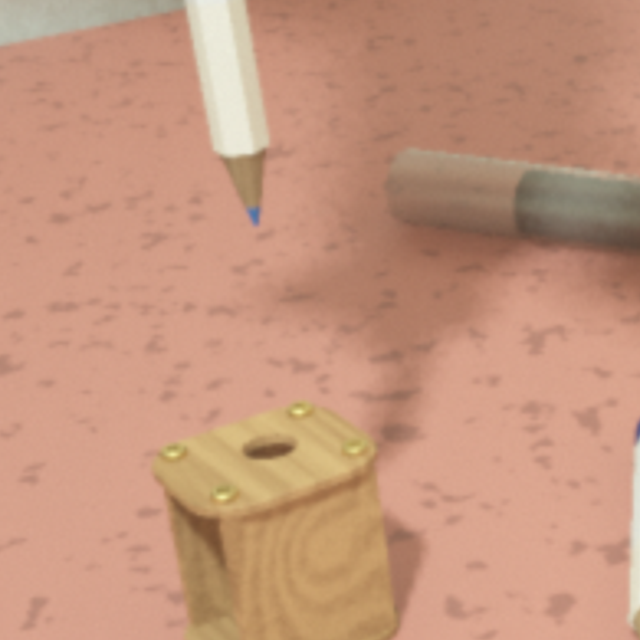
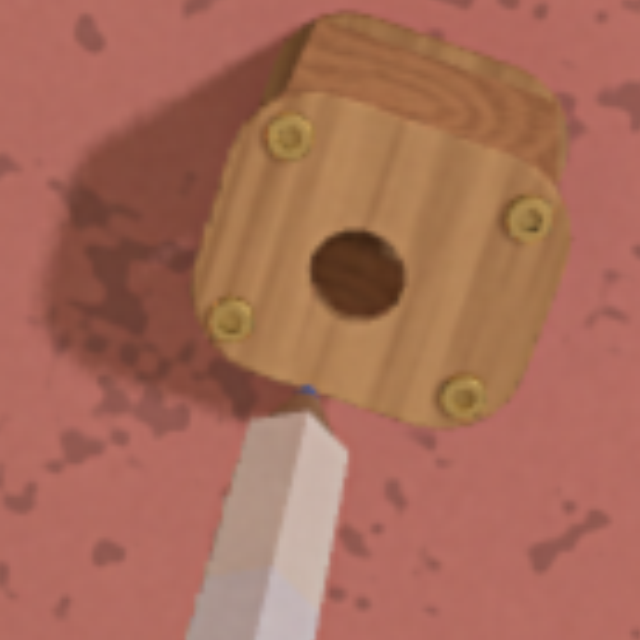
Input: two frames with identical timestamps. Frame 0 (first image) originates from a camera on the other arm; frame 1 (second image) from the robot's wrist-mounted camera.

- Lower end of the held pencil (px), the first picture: (256, 224)
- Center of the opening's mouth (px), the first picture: (269, 446)
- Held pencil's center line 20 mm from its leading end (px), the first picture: (235, 112)
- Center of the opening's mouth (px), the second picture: (356, 276)
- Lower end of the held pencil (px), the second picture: (308, 389)
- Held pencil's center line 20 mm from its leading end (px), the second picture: (282, 496)
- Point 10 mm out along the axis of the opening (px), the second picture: (348, 308)
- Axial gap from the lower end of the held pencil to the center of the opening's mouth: 44.4 mm
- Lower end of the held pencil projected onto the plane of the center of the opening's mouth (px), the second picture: (352, 230)
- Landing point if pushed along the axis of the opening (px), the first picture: (291, 452)
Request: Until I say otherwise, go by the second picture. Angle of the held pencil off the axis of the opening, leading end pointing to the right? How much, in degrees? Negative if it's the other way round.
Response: -1
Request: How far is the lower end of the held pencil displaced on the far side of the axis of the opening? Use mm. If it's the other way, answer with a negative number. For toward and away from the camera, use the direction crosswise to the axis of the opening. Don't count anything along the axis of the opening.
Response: -4.9
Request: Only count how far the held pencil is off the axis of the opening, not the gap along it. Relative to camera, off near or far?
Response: Near
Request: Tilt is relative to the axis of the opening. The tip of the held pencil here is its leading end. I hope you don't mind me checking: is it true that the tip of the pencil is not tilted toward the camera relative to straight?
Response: No
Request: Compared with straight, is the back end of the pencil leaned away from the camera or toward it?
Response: Away from the camera
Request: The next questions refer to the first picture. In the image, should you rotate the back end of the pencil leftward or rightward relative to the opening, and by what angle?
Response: Rightward, 2°
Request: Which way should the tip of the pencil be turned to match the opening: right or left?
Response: Left
